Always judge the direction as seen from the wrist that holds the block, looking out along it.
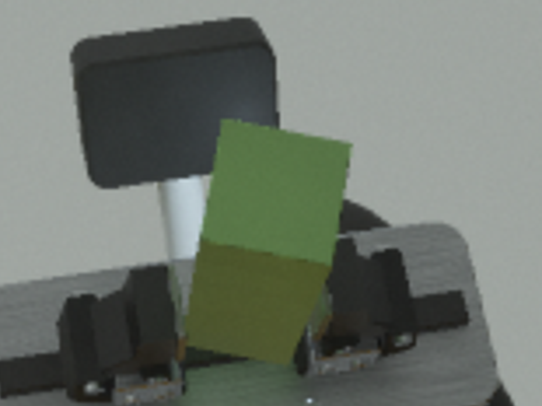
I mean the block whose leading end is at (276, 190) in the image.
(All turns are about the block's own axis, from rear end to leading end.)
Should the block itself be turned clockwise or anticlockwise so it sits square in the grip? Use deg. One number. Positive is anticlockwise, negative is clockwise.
-21
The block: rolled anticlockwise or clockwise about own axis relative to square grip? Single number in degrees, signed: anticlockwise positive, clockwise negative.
21
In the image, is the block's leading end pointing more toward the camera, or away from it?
toward
